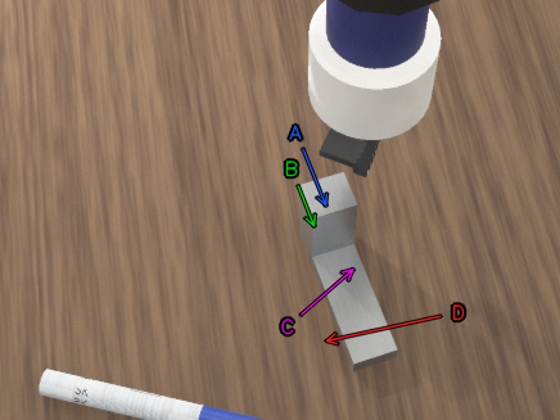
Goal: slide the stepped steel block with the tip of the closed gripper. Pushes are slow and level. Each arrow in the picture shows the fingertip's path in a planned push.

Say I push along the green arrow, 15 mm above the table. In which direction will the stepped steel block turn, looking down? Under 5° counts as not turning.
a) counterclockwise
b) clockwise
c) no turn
c
